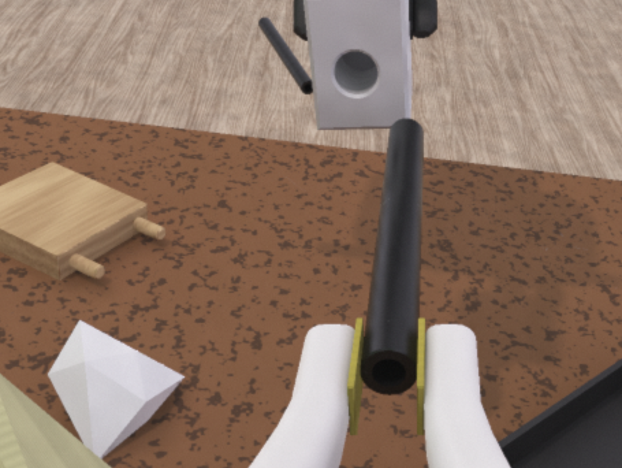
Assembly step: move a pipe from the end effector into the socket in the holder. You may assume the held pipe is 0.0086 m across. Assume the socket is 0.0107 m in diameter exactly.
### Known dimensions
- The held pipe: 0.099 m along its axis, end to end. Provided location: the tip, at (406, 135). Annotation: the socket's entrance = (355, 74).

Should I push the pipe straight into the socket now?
No. Tilt the pipe's tail end 2 deg to the far side, pivoting on its tip. Move the pipe 1.4 cm left and 1.0 cm to the near side. Then push it straight in.
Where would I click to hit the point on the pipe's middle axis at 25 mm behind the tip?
(403, 175)
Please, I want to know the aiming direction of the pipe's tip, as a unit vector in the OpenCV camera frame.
[0.00, -0.54, 0.84]
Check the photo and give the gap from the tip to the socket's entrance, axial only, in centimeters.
0.8
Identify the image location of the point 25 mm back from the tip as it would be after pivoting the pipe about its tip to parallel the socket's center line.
(403, 179)
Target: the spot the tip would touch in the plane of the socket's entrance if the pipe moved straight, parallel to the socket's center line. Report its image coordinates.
(407, 123)
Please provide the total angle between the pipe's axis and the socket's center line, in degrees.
2
